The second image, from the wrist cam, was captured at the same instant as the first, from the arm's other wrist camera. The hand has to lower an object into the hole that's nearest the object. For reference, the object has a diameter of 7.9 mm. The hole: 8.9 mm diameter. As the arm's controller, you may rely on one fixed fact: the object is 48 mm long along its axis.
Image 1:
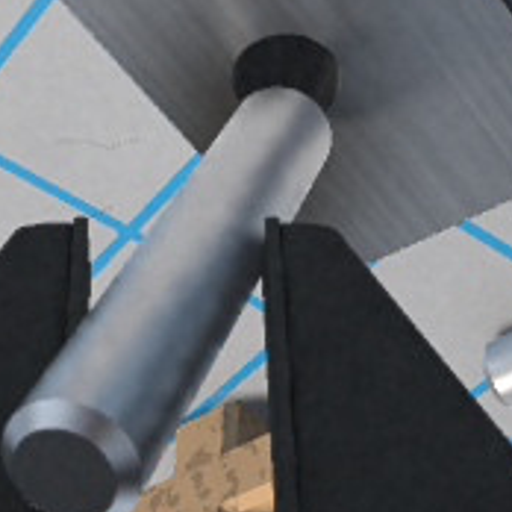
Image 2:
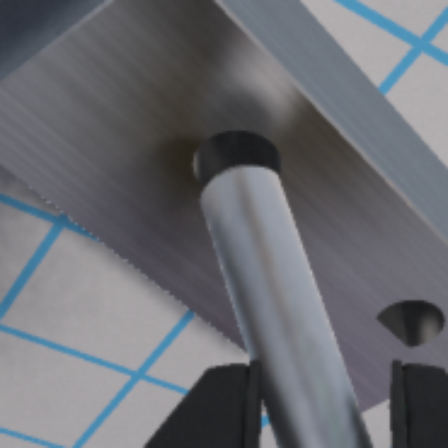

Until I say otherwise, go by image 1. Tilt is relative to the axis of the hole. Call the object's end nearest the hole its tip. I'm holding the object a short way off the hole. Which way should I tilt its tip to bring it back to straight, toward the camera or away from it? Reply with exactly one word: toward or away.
toward
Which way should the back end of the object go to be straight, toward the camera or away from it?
Away from the camera, by 16°.
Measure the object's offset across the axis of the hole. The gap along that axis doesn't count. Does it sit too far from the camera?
Yes.
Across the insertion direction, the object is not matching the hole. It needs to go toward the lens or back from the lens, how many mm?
Toward the lens, 2 mm.
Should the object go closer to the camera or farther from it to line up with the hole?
Closer
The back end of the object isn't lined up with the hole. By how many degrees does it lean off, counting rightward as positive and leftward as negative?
-13°
